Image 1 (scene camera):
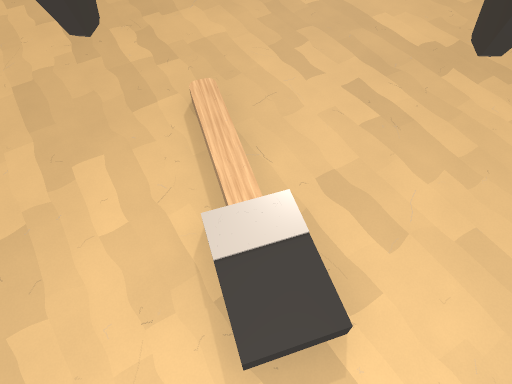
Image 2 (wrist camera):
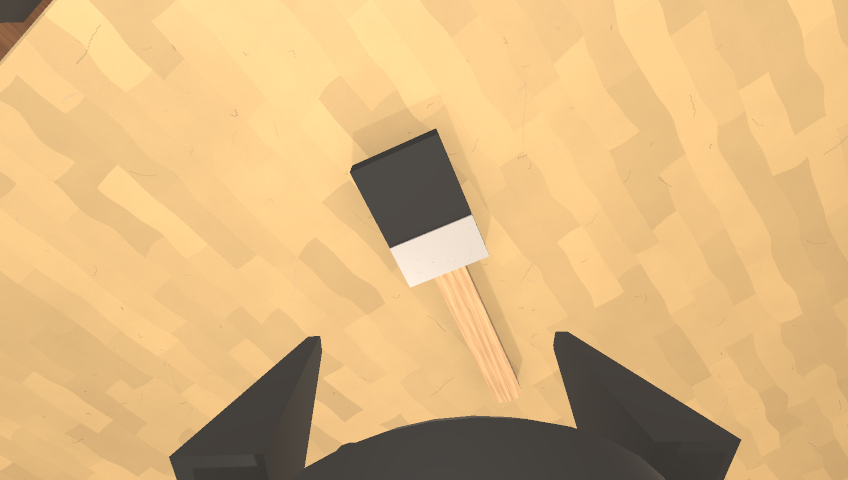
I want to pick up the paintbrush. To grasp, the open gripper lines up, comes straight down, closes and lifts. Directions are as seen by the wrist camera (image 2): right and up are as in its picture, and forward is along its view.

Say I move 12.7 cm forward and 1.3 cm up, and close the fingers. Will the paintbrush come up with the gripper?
Yes.

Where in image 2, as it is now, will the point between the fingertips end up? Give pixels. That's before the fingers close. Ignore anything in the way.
[431, 266]

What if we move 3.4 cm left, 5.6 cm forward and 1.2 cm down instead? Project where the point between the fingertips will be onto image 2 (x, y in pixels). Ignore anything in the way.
[349, 339]

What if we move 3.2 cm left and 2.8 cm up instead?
[322, 240]

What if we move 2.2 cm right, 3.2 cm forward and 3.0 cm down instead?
[500, 408]

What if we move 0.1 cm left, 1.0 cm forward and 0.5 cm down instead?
[434, 351]

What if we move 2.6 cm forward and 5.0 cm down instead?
[436, 476]

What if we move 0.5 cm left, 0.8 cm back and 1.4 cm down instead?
[422, 400]

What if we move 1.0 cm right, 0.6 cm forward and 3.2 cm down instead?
[474, 446]

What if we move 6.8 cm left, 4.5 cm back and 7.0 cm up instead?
[58, 0]
